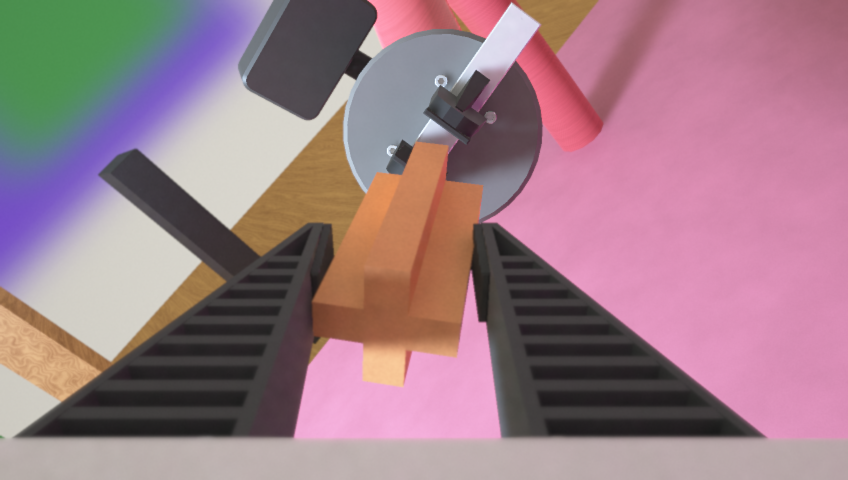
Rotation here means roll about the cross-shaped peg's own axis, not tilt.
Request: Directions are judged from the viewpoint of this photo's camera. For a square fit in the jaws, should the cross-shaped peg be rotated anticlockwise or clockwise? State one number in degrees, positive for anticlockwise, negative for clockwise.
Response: 3.4
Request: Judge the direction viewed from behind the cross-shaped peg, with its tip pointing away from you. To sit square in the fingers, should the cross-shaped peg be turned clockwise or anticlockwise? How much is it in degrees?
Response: Anticlockwise, 3.4°
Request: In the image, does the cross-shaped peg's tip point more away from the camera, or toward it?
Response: Away
